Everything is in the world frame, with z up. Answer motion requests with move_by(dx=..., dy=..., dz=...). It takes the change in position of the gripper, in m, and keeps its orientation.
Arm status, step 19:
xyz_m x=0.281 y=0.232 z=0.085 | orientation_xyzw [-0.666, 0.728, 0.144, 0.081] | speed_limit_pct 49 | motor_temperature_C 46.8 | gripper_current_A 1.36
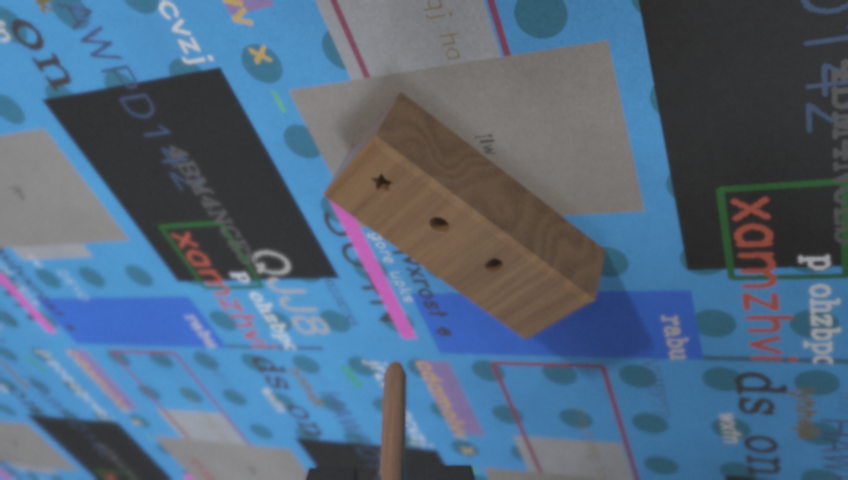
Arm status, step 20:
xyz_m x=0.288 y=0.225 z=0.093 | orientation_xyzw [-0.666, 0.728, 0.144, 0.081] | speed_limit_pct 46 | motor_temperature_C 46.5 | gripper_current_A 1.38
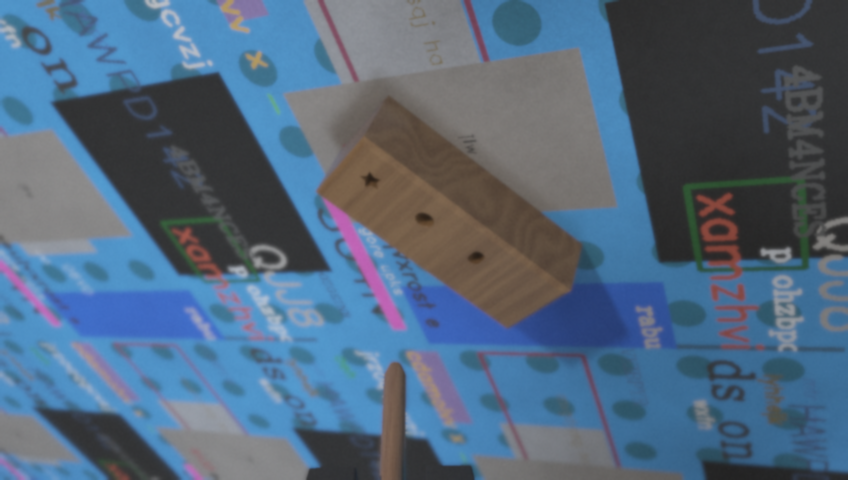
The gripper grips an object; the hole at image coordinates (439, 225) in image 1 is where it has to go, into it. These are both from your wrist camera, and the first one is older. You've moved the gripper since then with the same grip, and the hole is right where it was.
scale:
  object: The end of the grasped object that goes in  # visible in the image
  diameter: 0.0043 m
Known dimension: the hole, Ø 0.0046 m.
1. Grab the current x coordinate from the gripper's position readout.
0.288 m
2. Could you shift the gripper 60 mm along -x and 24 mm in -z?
move_by(dx=-0.060, dy=0.000, dz=-0.024)
